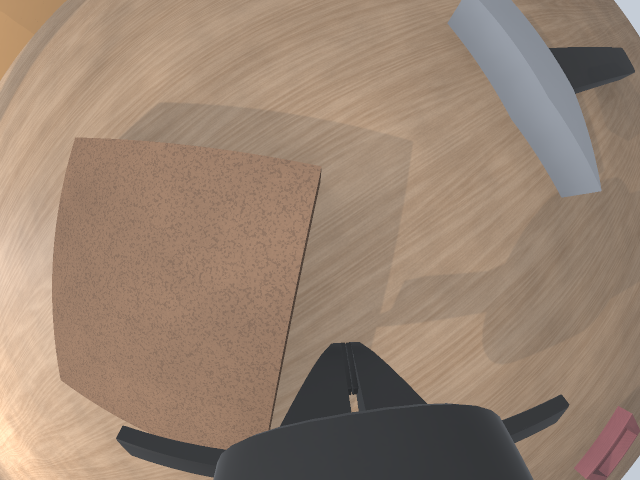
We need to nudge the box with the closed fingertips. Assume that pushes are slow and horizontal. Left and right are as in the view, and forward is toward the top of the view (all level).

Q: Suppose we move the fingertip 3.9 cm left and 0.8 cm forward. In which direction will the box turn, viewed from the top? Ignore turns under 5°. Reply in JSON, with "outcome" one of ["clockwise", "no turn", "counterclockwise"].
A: {"outcome": "no turn"}

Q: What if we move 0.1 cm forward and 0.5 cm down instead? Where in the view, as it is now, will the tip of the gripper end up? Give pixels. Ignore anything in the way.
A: (343, 338)

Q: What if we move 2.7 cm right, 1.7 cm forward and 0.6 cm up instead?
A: (421, 304)
